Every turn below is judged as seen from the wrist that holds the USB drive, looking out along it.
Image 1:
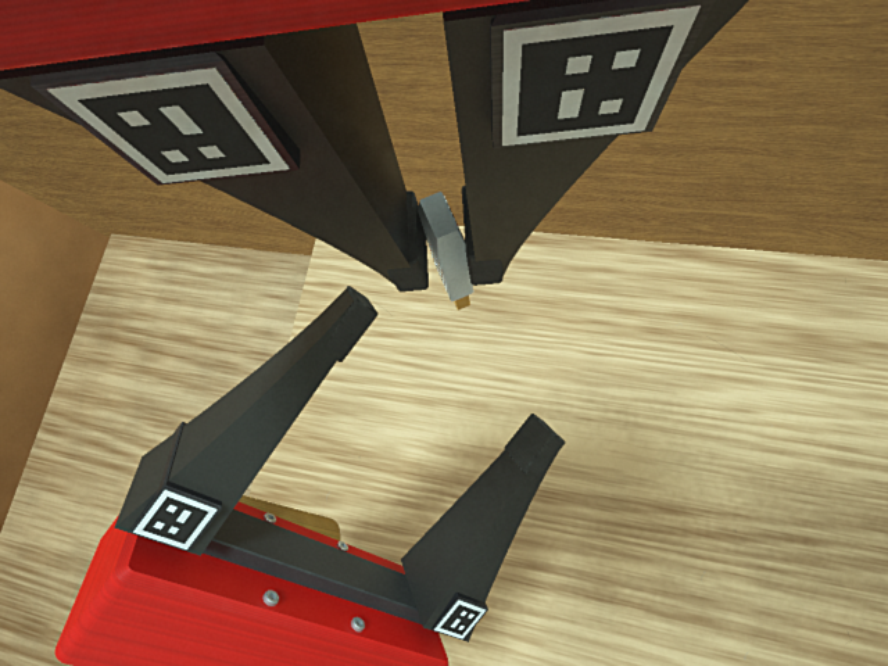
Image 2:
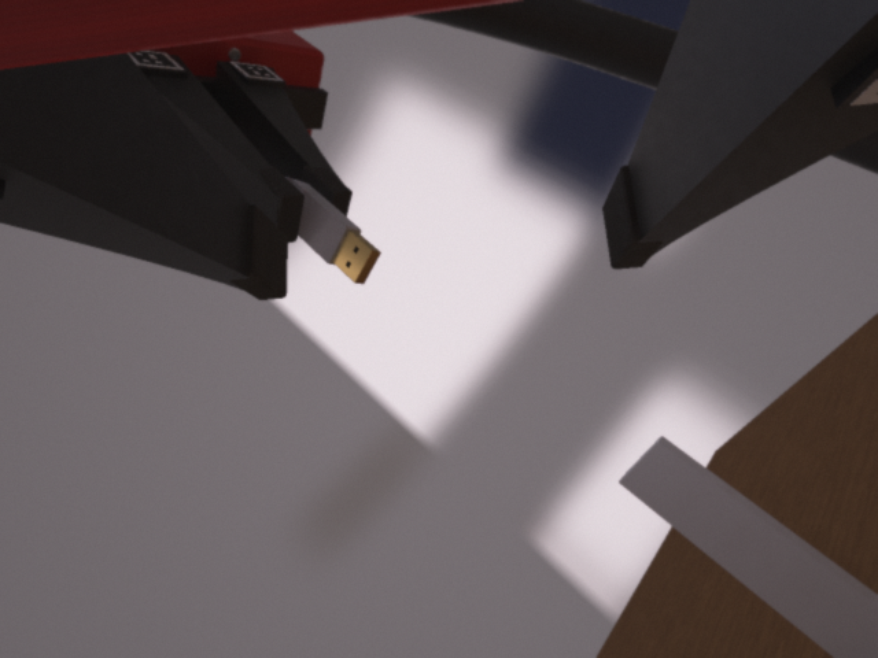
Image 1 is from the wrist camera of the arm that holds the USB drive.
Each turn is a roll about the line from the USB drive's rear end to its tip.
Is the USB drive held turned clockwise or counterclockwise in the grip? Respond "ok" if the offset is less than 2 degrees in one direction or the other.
Counterclockwise
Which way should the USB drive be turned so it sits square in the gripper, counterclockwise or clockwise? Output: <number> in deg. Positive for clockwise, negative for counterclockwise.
+19
